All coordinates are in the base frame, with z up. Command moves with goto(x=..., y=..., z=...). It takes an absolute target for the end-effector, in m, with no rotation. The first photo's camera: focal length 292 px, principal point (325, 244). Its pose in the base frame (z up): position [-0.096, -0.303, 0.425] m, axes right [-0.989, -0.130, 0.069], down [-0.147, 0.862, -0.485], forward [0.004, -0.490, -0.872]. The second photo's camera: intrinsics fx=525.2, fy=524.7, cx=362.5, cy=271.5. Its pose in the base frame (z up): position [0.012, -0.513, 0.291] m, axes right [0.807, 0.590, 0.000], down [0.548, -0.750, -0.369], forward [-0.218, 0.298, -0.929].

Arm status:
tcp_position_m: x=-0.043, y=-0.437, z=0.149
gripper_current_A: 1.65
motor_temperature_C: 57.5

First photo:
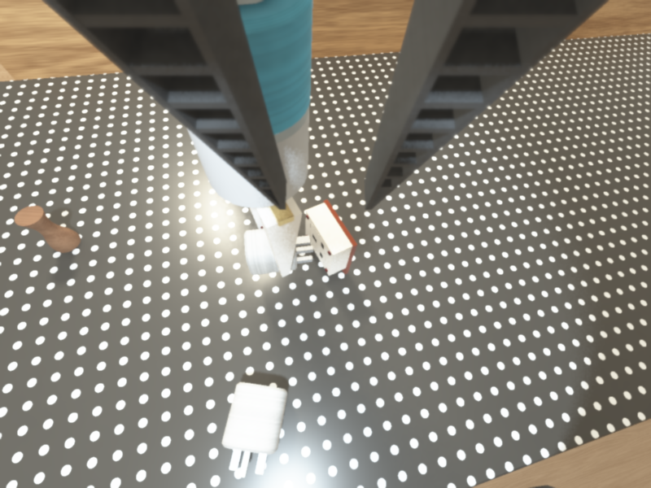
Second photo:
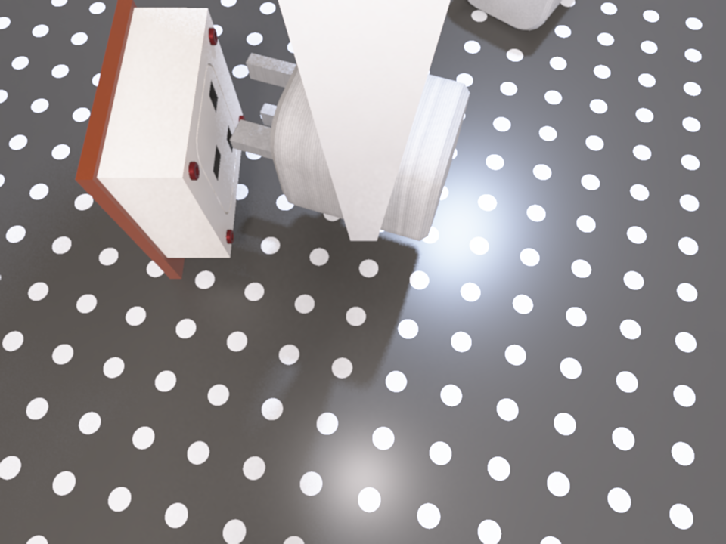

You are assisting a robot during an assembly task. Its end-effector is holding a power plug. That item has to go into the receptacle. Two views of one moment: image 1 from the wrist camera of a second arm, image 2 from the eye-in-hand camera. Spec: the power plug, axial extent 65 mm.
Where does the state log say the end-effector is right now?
x=-0.043, y=-0.437, z=0.149
